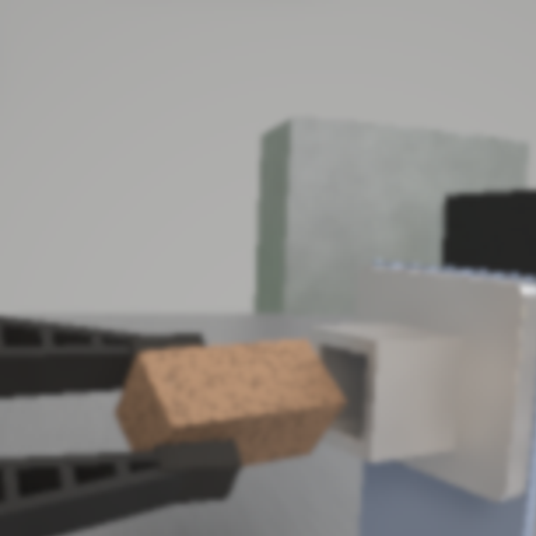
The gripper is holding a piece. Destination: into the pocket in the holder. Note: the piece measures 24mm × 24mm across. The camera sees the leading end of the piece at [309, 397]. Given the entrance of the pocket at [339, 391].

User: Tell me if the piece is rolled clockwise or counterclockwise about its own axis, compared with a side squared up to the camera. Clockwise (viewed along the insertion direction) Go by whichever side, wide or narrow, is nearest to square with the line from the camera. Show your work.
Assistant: Across its leading end, its midline runs from [291, 367] to [328, 428]
Square to the camera, that would run from [304, 357] to [314, 436]
So it's rolled about 36° counterclockwise
Answer: counterclockwise
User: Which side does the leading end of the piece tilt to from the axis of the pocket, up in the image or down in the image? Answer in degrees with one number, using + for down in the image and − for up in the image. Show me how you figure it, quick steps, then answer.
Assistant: Leading end at [309, 397]
50 mm back along its center line: [155, 417]
If it were straight, that would be at [146, 411]
The difference has a component of 6.5 px down in the image
At about 3.9 px/mm, that's 6.5 / 3.9 = 1.7 mm
Its back end leans asin(1.7 / 50) = 2° that way, so its leading end points up in the image
Answer: -2
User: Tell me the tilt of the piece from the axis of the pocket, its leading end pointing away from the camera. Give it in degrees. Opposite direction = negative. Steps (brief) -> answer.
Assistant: If it were straight, the piece would be seen about 58° from end-on
It's seen about 52° from end-on
Its back end leans 58 - 52 = 6° toward the camera, so its leading end points away from the camera
Answer: 6
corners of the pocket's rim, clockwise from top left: [318, 343], [366, 355], [361, 441], [314, 422]
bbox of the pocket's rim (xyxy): [314, 343, 366, 441]
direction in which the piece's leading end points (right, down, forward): [0.77, -0.10, 0.63]
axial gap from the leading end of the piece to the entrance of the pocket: 10.3 mm
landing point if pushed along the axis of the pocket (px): [338, 394]
